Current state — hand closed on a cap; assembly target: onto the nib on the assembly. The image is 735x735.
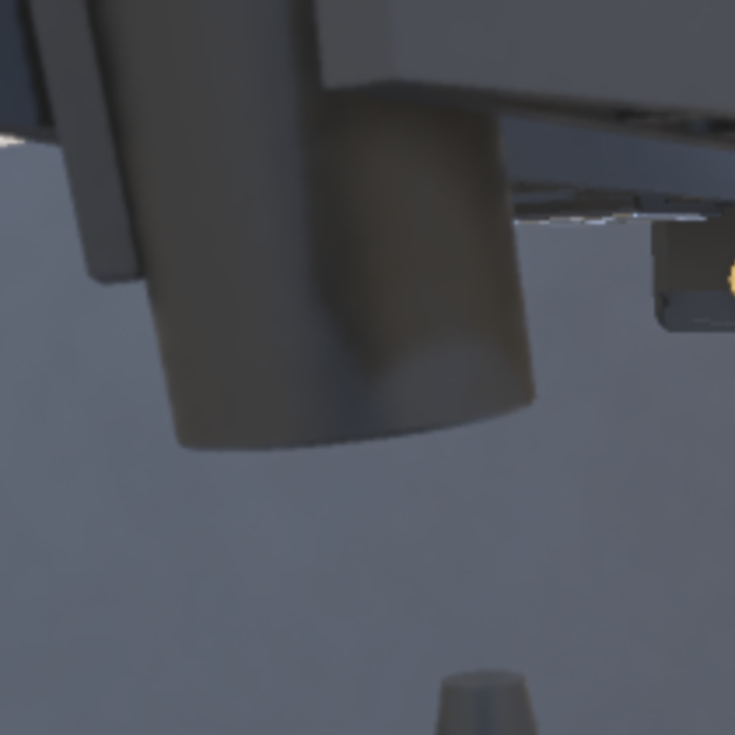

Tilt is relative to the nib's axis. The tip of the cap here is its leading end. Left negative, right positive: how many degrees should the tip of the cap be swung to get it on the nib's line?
-5°
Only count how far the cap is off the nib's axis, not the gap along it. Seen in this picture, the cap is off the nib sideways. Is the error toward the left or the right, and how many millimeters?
Toward the left, 6 mm
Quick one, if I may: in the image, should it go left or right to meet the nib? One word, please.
right
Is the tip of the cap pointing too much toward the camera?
No
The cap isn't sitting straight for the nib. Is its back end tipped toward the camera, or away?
Toward
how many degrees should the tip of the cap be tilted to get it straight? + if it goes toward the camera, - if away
+3°
